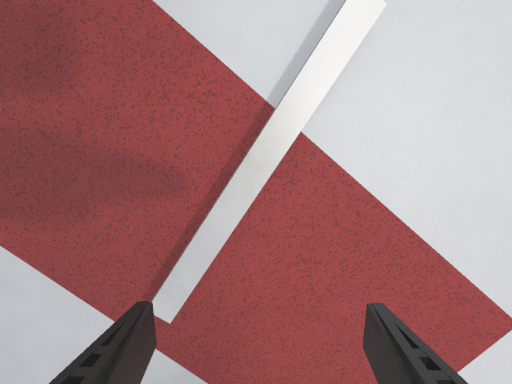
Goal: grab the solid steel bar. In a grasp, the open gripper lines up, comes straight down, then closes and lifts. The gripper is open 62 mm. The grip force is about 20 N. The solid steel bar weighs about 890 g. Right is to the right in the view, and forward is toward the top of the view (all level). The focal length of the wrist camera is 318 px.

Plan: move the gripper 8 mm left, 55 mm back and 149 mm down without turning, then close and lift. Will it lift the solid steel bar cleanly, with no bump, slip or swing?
No.

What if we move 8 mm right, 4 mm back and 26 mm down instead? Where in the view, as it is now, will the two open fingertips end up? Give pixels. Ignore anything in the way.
(198, 287) and (362, 288)

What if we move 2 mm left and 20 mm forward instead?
(143, 262) and (365, 263)

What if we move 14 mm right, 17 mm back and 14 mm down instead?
(210, 338) and (386, 339)
